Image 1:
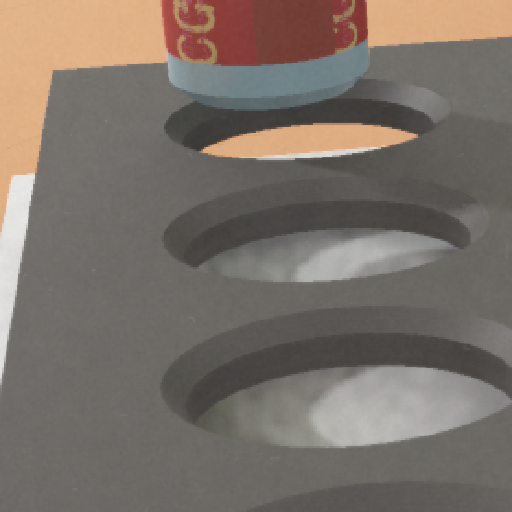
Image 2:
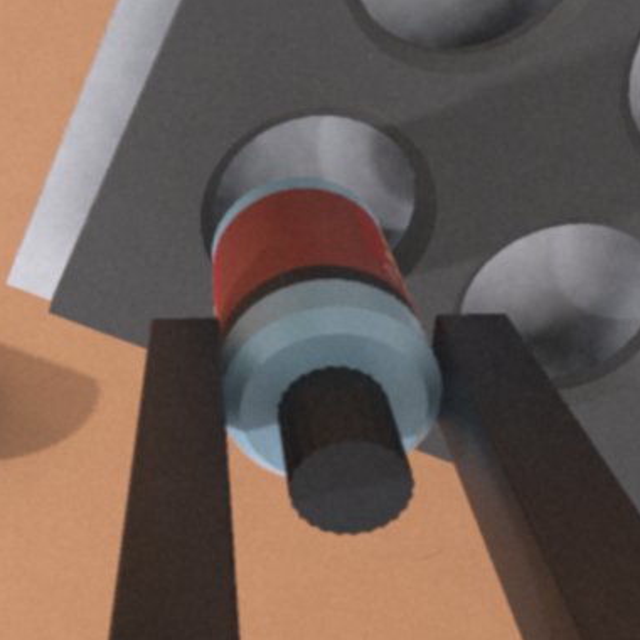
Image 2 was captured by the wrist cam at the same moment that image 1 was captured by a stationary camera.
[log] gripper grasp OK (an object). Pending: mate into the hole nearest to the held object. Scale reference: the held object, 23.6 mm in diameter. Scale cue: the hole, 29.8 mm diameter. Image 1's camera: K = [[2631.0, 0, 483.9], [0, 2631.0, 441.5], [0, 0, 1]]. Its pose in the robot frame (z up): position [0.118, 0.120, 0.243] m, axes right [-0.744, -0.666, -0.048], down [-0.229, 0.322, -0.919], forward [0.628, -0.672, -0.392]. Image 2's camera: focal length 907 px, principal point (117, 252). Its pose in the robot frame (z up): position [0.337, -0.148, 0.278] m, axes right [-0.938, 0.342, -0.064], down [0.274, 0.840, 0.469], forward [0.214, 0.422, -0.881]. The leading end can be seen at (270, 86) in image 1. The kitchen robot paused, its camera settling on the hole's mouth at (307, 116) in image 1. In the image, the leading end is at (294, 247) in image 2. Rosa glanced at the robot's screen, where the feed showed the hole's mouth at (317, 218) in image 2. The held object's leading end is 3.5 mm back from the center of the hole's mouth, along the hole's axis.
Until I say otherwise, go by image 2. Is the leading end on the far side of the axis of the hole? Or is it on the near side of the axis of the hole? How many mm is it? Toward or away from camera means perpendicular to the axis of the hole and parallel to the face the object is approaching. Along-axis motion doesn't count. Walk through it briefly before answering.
Image 2: leading end at (294, 247), hole at (317, 218)
Image 1: leading end at (270, 86), hole at (307, 116)
Let g be the gap along the axis, d the offset away from image 2's camera, and s the offset to the right in image 2
s ≈ -4.1 mm
In image 2 it looks 3.0 mm out along the axis: 0.45 g + 0.89 d + 0.03 s = 3.0
In image 1 it looks 3.8 mm out along the axis: 0.96 g - 0.18 d - 0.2 s = 3.8
Solving: g = 3.4 mm, d = 1.8 mm
Final answer: 1.8 mm to the far side
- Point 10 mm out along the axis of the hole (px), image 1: (301, 33)
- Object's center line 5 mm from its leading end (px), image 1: (267, 44)
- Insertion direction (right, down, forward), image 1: [0.05, 0.92, 0.39]
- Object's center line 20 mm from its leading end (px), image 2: (312, 322)
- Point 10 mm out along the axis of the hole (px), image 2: (326, 251)
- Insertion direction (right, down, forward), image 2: [0.06, -0.47, 0.88]
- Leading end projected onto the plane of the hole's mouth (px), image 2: (292, 236)
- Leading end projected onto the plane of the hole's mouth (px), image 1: (273, 114)
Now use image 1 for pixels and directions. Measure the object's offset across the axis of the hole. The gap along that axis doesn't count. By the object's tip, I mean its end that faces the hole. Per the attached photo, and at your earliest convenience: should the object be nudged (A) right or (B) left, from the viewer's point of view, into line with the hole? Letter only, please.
A
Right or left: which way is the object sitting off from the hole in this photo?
left
